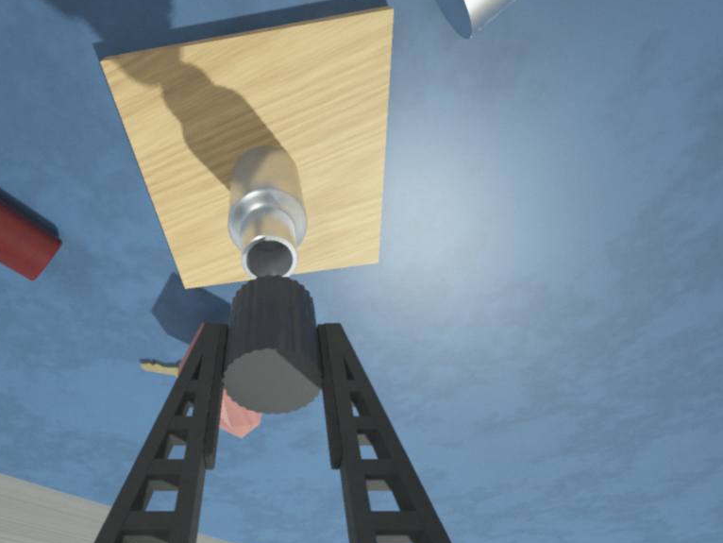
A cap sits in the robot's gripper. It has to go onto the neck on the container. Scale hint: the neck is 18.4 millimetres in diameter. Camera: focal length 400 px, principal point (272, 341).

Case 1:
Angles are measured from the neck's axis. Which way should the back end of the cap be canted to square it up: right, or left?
It should be canted right.
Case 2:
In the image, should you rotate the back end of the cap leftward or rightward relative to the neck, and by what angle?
Rightward, 2°
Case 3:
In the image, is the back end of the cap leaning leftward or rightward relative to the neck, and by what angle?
Leftward, 2°
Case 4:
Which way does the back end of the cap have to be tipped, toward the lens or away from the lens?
Away from the lens
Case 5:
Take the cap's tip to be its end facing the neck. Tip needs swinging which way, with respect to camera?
Toward the camera.
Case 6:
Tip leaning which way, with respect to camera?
Away from the camera.
